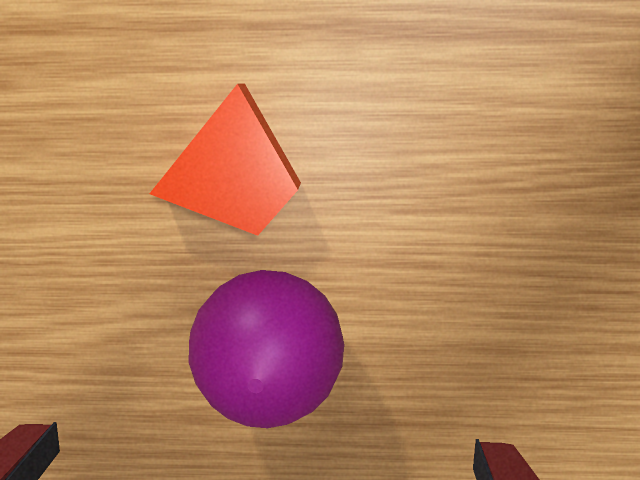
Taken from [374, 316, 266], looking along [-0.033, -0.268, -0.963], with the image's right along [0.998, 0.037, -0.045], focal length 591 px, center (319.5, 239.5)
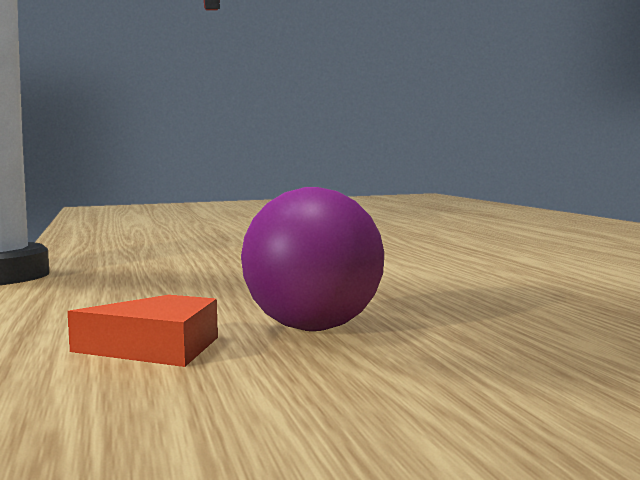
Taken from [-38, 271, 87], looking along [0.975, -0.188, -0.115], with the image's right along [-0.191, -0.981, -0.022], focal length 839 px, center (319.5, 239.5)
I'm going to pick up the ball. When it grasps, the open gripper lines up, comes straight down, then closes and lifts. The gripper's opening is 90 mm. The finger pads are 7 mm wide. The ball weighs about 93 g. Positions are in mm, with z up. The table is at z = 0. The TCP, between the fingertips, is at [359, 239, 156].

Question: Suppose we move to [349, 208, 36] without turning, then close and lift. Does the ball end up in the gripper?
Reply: Yes
